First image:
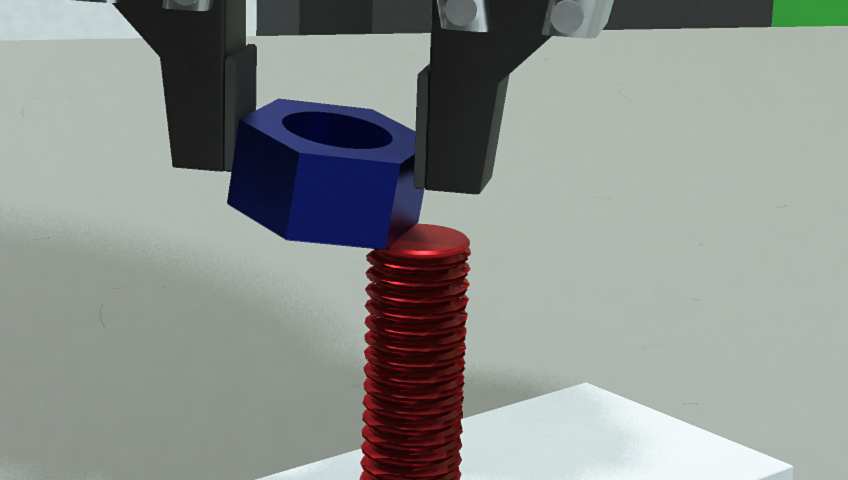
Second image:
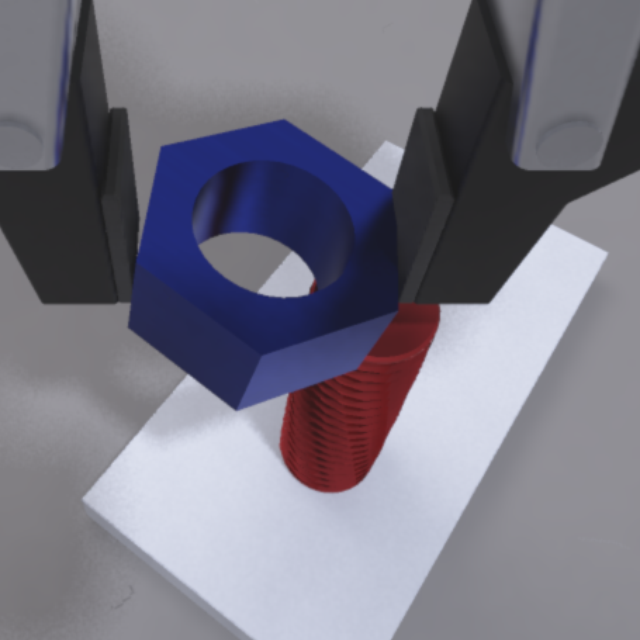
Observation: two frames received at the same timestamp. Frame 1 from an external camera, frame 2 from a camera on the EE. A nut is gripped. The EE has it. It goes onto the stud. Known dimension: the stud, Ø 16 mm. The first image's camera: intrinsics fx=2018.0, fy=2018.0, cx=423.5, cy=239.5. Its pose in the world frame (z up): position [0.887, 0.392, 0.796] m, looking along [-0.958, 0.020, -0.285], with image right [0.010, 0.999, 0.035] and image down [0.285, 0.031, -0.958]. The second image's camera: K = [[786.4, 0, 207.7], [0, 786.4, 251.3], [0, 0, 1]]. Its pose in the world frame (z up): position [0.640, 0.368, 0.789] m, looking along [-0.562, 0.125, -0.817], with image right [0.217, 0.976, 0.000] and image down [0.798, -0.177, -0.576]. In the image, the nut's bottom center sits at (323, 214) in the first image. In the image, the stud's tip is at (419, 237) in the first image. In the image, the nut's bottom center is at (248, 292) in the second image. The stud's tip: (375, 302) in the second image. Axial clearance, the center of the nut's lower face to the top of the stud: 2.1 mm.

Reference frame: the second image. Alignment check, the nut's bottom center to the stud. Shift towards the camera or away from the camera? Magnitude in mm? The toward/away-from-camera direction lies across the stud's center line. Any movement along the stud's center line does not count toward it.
away, 3.7 mm

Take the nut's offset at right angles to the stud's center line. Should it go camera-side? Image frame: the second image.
No.

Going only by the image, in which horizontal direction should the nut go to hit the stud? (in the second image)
Rightward

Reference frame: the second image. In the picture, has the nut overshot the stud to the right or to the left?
It has overshot to the left.
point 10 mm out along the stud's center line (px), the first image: (421, 172)
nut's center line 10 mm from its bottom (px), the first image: (333, 152)
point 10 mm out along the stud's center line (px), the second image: (391, 253)
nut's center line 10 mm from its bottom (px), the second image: (266, 244)
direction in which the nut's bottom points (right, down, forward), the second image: [-0.15, 0.55, 0.83]
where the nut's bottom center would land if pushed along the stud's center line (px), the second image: (248, 302)
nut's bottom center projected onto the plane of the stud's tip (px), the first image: (323, 228)
